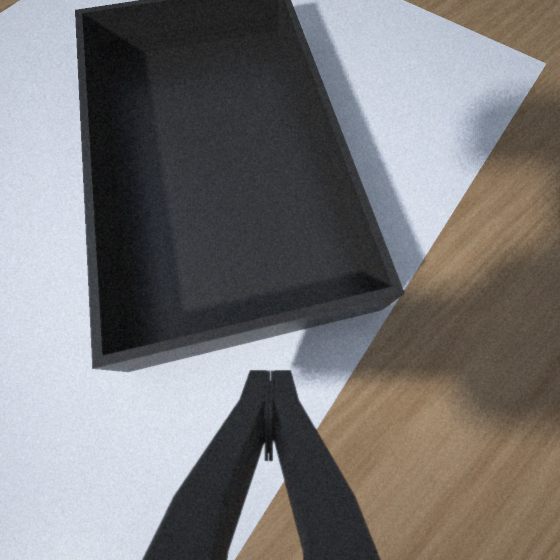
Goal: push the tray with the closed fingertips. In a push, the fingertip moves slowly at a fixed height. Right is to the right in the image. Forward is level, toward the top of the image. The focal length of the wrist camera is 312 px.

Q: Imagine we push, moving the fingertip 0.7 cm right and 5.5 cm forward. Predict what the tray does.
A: It slides, and turns counterclockwise by about 5° (seen from above).
